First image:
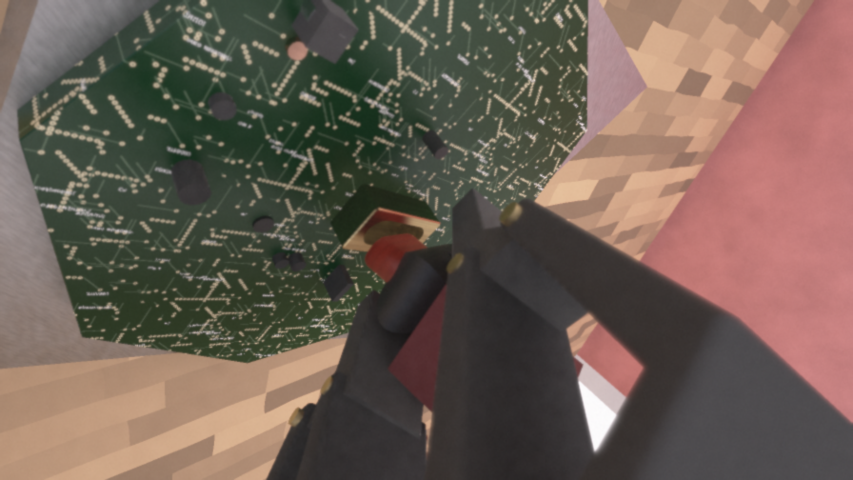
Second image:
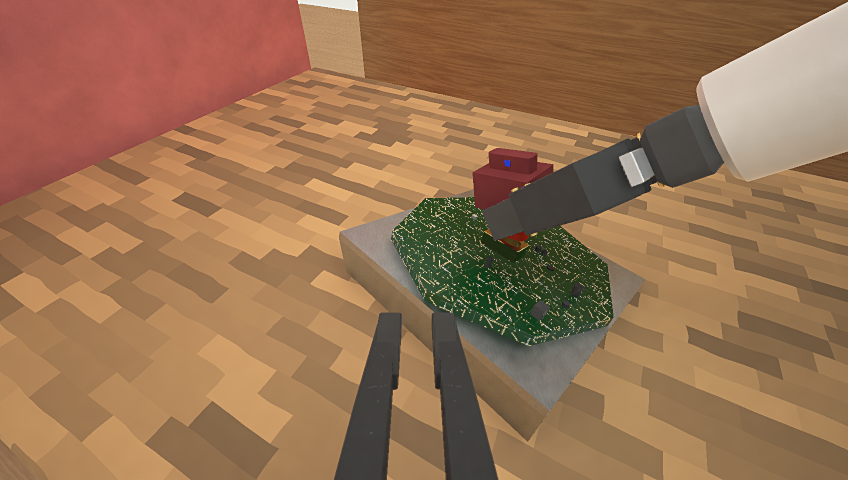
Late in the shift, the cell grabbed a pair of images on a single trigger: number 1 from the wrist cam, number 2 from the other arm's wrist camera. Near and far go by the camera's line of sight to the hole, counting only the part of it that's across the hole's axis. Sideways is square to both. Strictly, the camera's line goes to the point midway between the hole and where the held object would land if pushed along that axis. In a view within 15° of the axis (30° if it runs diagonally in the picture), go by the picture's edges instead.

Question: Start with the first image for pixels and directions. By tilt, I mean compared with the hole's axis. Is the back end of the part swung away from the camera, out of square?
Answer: Yes

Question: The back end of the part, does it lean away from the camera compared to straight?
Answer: Yes

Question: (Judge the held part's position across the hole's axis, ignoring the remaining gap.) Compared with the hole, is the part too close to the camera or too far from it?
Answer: Too close

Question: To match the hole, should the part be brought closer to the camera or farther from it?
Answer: Farther

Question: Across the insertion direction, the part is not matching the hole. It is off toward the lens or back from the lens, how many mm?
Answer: Toward the lens, 1.7 mm.

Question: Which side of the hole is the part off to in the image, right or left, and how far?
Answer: Left, 3.7 mm

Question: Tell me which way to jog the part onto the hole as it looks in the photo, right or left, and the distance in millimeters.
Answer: Right, 3.7 millimeters

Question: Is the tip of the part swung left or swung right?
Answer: It's swung left.

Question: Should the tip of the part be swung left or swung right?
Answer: It should be swung right.
